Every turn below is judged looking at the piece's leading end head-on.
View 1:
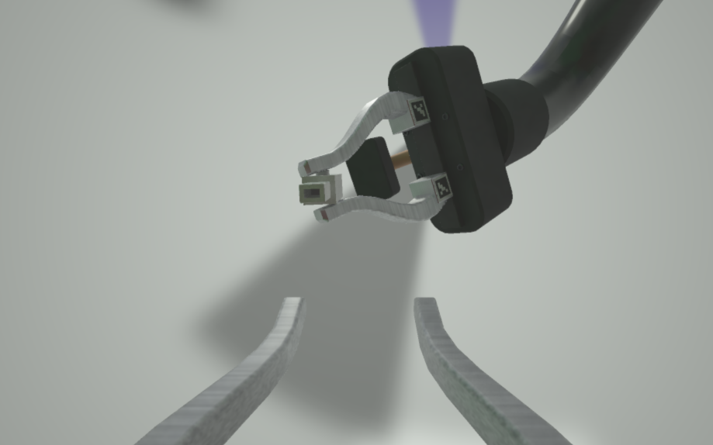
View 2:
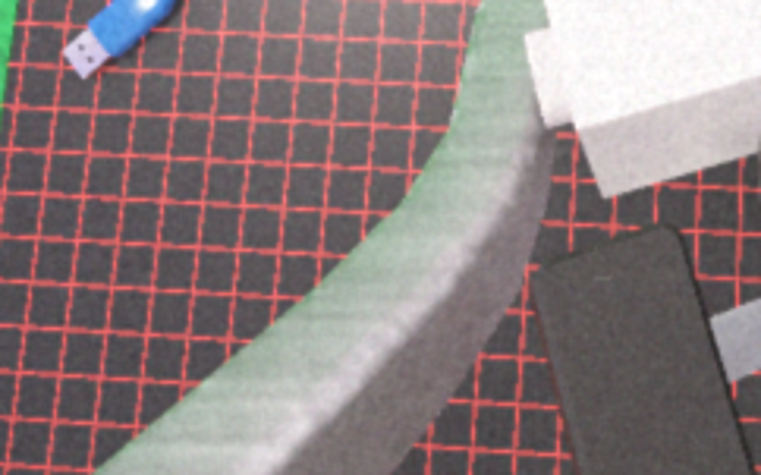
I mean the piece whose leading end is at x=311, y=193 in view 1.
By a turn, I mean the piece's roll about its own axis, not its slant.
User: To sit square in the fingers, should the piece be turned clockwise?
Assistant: no
